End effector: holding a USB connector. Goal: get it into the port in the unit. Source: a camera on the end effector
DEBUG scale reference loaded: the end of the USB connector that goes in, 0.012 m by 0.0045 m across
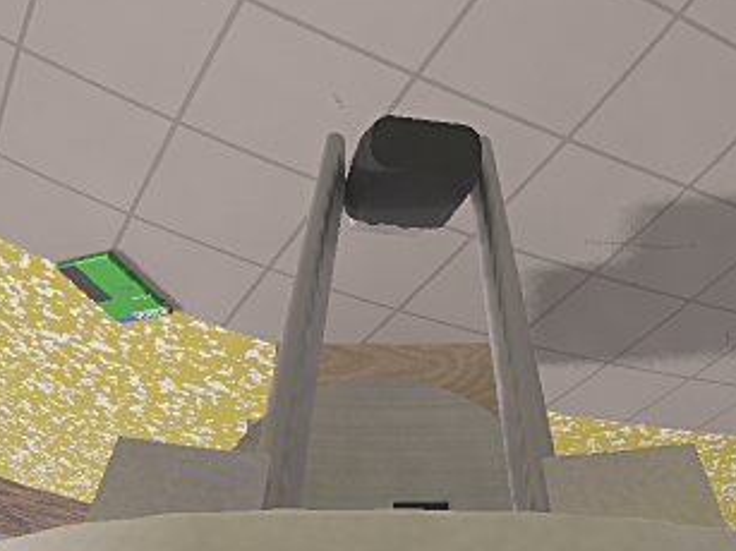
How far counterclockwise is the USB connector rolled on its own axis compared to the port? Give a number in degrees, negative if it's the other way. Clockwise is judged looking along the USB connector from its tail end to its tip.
-1
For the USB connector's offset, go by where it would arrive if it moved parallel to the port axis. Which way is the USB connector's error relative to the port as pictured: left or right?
Left
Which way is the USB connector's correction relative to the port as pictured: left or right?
Right
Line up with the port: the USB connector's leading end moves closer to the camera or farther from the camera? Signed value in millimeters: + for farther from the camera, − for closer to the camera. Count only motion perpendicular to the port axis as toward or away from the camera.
-29
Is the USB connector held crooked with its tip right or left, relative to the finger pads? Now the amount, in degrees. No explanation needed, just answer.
11° left
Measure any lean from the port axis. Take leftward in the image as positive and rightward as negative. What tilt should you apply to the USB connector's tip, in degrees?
-10°
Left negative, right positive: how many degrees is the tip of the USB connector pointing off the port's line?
-10°
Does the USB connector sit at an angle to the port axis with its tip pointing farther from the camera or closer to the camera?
farther
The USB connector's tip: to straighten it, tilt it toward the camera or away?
Toward, by 22°.
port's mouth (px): (420,511)
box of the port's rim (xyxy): [392, 501, 449, 521]
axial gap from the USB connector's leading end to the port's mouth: 71 mm
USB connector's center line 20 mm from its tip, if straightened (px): (383,142)
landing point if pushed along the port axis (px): (389,401)
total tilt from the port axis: 24°
